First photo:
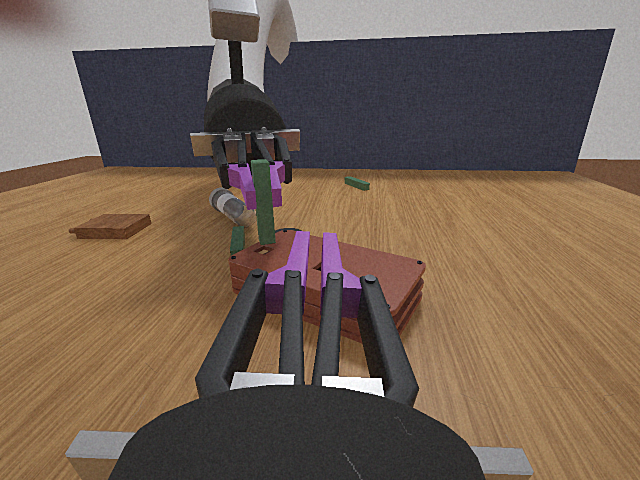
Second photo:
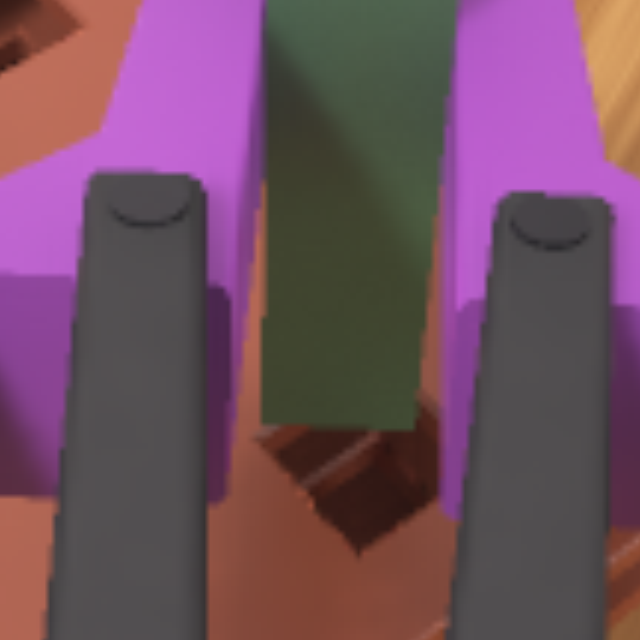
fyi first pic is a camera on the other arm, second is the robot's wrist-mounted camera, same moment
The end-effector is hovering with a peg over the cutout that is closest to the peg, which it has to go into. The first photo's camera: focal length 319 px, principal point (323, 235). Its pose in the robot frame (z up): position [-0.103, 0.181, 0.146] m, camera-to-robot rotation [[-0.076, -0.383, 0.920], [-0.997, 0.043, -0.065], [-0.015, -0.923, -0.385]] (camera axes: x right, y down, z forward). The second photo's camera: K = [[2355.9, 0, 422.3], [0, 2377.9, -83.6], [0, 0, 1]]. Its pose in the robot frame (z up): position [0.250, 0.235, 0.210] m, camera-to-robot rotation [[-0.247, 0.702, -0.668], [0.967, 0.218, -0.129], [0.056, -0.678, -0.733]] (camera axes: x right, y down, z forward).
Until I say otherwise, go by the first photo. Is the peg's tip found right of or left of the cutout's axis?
Right
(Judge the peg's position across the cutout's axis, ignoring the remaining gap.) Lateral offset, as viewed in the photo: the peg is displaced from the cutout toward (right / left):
Right
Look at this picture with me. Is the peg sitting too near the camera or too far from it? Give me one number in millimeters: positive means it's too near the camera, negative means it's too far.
+2.7 mm
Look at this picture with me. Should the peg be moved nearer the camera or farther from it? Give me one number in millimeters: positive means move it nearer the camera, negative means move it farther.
-2.7 mm
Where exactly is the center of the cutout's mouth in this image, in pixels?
(264, 249)
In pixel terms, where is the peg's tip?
(267, 241)
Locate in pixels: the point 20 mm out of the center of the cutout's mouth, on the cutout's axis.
(262, 227)
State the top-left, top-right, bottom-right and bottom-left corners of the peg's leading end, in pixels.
(259, 240), (272, 238), (274, 243), (261, 245)
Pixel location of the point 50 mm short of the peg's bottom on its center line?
(261, 183)
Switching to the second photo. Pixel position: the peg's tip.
(341, 366)
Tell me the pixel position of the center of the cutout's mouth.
(370, 449)
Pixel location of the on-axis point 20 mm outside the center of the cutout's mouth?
(380, 319)
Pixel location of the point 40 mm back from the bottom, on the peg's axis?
(358, 62)
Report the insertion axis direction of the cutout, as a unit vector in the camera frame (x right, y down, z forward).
[-0.06, 0.68, 0.73]
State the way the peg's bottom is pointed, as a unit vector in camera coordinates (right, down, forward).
[-0.06, 0.68, 0.73]
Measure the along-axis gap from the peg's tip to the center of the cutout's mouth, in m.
0.0082 m
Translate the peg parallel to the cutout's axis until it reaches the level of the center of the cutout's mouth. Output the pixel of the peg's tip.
(338, 417)
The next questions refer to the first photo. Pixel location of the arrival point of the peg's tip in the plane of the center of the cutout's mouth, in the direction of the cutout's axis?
(267, 250)
